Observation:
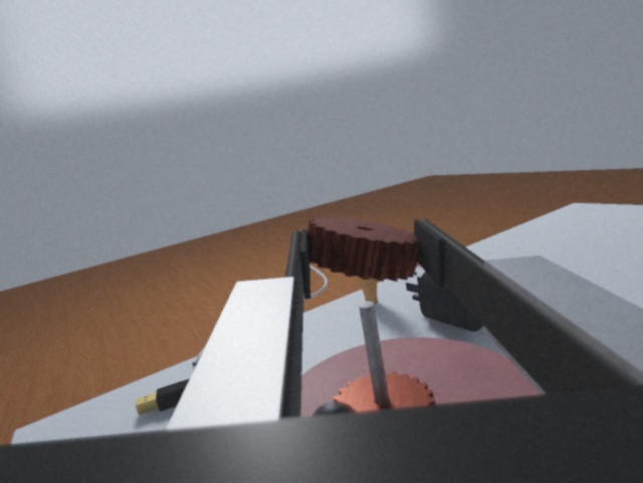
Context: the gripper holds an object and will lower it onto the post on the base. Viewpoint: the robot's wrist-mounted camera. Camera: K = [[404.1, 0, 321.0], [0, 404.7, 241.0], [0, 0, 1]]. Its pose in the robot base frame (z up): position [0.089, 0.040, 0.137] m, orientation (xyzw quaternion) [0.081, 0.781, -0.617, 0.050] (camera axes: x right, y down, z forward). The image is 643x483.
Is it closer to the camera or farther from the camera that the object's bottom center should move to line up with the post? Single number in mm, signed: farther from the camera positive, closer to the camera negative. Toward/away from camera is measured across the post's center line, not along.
-2
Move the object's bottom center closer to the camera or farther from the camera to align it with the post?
Closer
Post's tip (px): (366, 304)
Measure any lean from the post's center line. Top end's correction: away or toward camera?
toward
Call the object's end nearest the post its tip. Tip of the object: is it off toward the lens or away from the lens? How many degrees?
Toward the lens, 2°
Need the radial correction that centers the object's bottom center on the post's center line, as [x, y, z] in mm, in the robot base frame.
[0.0, 1.8, 0.0]
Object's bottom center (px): (358, 262)
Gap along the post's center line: 17 mm
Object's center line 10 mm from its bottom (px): (363, 238)
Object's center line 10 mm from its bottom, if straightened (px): (354, 238)
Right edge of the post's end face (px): (373, 303)
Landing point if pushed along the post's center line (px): (365, 302)
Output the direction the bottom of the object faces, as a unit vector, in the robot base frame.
[0.33, 0.01, -0.95]
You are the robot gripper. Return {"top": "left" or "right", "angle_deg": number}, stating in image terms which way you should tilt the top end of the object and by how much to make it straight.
{"top": "left", "angle_deg": 19}
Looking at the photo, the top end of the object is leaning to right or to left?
right
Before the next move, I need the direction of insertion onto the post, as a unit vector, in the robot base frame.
[0.00, 0.00, -1.00]
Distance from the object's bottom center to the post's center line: 2 mm
